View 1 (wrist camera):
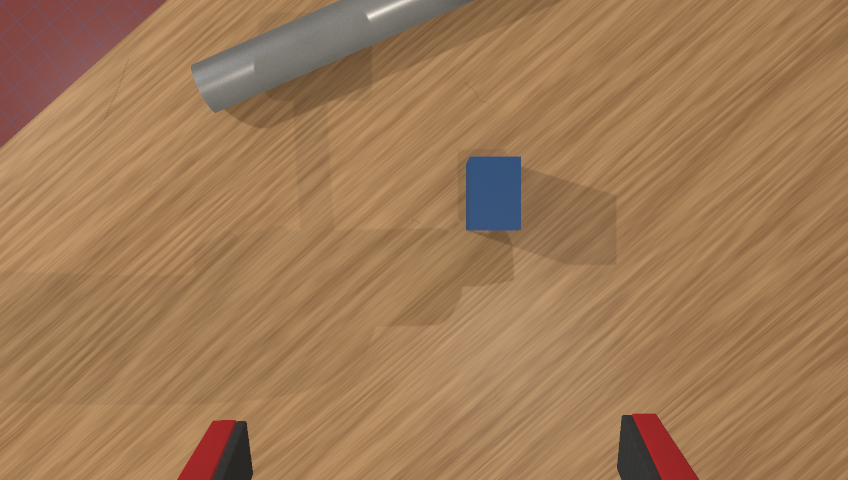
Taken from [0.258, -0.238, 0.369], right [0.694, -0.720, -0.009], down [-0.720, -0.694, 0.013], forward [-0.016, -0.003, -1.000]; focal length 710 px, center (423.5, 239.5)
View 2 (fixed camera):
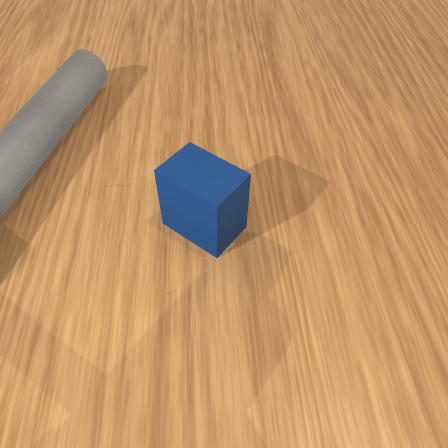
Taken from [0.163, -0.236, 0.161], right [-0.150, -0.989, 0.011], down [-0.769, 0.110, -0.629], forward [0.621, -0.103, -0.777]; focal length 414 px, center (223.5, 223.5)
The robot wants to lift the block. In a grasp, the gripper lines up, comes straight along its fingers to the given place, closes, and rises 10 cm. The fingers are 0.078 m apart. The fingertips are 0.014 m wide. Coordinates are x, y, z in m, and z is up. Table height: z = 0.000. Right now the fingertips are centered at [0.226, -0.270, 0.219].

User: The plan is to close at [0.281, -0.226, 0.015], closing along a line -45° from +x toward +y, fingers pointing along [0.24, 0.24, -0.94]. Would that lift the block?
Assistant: Yes.
